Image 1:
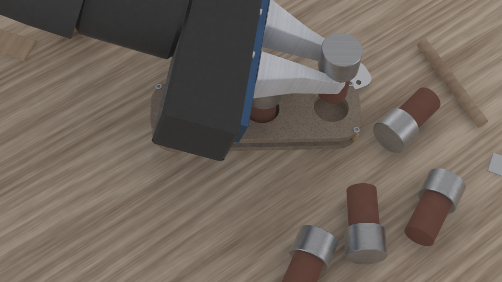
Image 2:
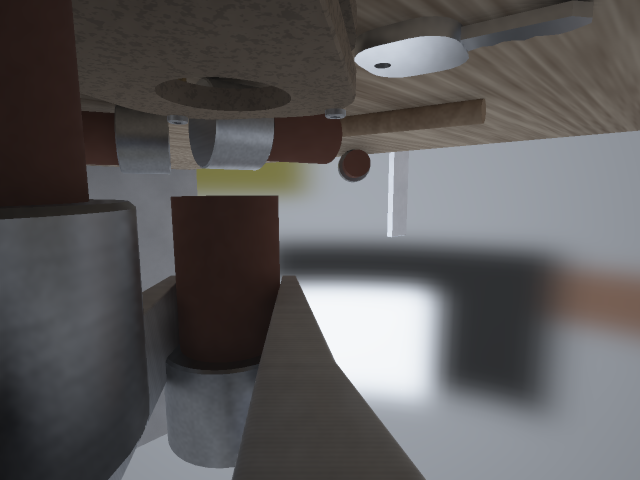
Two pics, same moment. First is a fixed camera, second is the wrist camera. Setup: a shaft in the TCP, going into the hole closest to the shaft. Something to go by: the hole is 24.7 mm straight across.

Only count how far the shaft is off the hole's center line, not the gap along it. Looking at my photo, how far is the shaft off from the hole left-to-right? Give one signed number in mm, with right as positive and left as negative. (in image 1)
-1.8 mm
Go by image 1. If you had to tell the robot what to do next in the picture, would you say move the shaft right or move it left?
I'd say move it right.
